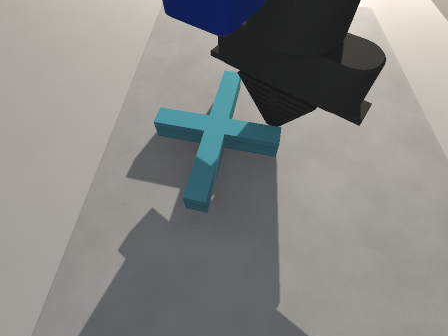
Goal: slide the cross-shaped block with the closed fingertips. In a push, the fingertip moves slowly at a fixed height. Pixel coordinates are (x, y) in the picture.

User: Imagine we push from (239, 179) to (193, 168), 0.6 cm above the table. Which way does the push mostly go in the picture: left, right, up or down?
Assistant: left

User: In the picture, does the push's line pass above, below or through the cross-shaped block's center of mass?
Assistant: Below it

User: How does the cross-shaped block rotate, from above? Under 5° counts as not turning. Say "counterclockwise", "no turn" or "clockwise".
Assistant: clockwise
